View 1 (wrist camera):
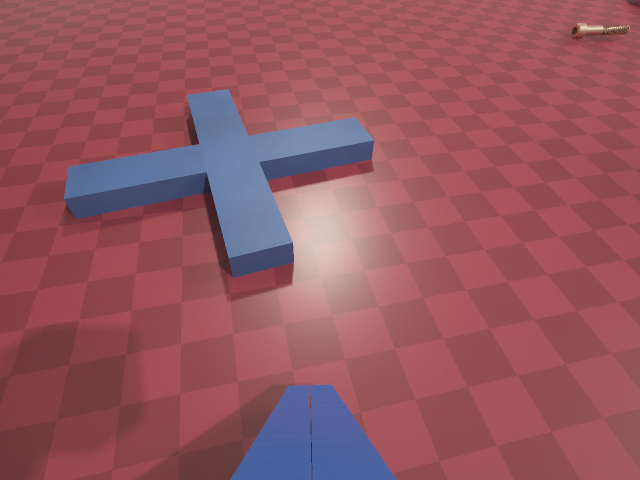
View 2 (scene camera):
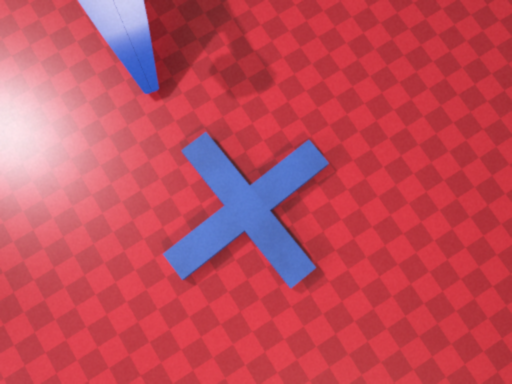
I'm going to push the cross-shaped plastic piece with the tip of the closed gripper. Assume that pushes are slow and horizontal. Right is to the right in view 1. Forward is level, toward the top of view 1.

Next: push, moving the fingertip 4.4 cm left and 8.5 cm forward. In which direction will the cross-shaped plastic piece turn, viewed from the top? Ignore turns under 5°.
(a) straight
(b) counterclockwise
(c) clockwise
c

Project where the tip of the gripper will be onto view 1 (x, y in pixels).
[218, 214]

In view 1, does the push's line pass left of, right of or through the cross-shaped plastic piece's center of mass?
Left of it

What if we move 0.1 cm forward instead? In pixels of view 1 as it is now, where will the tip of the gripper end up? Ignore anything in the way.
[310, 395]
